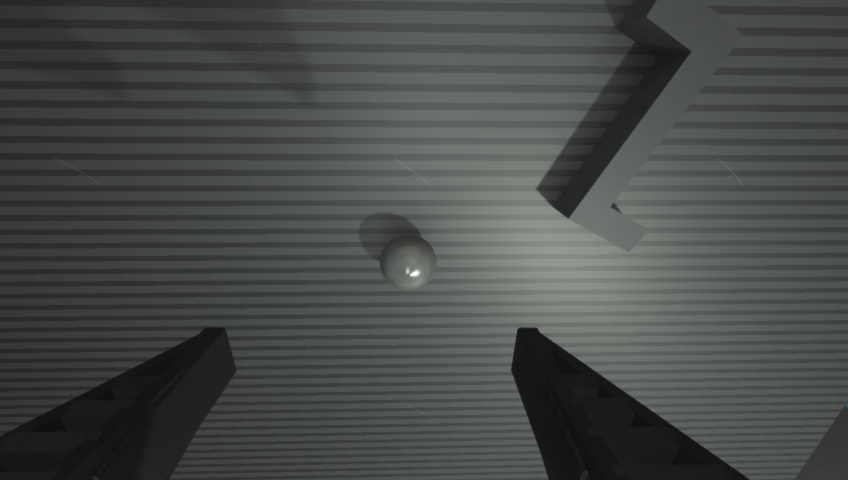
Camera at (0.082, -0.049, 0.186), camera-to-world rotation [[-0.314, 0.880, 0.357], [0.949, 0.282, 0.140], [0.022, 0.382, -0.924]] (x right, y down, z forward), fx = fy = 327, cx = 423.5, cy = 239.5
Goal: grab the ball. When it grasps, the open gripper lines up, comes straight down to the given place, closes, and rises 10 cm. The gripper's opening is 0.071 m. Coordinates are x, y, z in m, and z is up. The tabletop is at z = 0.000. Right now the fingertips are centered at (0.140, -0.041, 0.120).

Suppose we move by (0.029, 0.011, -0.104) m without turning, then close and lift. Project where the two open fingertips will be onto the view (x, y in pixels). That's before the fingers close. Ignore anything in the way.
(340, 267) and (462, 268)

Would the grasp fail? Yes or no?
No

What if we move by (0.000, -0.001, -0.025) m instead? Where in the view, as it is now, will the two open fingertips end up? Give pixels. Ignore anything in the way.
(268, 295) and (489, 296)

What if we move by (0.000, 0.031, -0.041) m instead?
(372, 293) and (557, 294)
